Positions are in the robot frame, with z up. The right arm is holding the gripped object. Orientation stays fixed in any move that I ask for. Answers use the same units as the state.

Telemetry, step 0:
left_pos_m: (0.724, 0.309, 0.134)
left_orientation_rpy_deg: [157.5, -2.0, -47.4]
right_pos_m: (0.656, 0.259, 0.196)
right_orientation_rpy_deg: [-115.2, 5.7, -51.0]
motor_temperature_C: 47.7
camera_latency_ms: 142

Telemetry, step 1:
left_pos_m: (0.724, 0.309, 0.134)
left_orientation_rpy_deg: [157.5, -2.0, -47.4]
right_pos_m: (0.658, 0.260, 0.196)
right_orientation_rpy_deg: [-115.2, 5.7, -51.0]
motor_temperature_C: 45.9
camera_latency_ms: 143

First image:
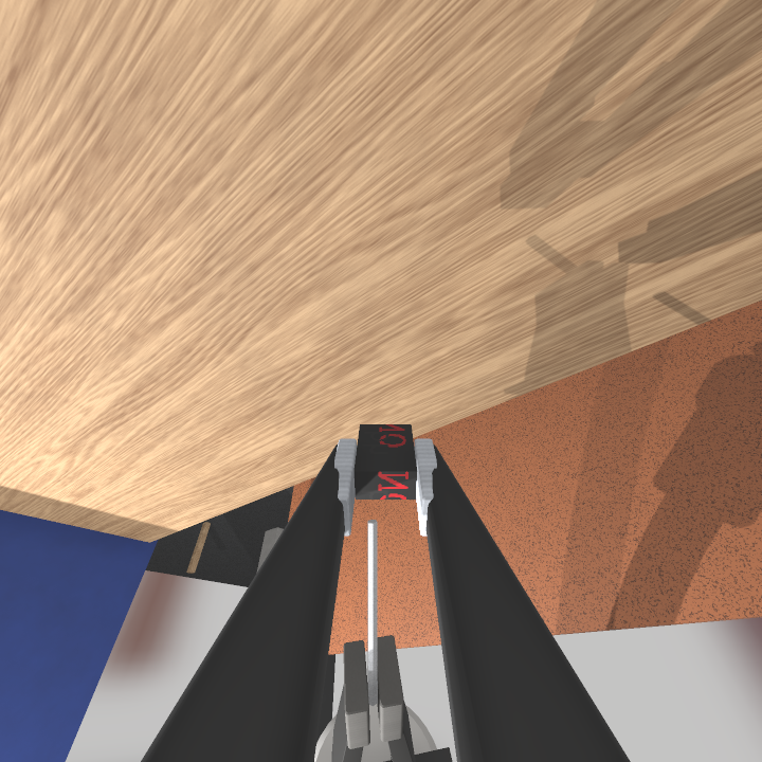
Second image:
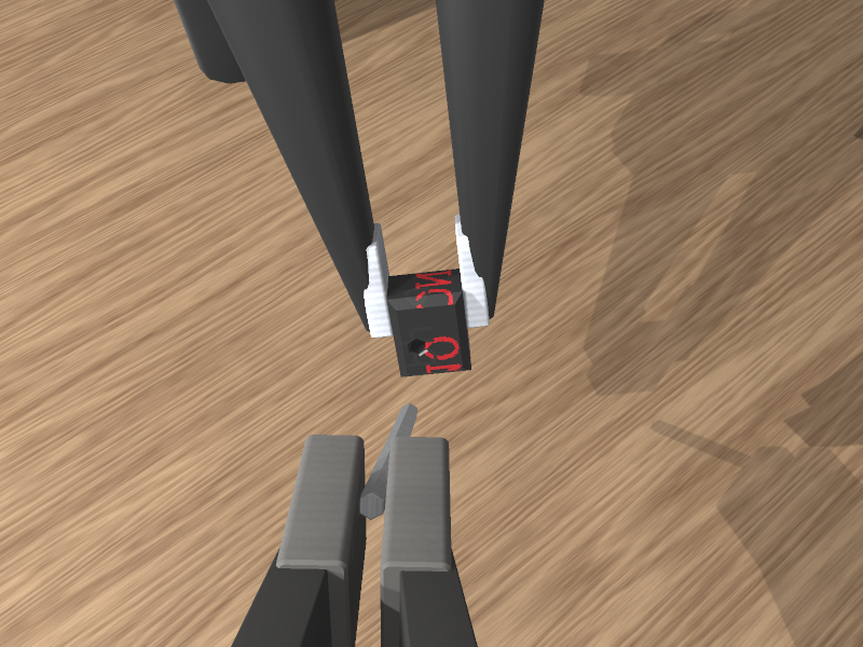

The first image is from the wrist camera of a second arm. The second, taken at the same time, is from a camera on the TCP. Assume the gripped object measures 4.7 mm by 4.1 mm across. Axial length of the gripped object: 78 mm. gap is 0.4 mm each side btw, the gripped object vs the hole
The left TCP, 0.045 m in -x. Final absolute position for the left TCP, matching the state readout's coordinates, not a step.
(0.679, 0.309, 0.134)
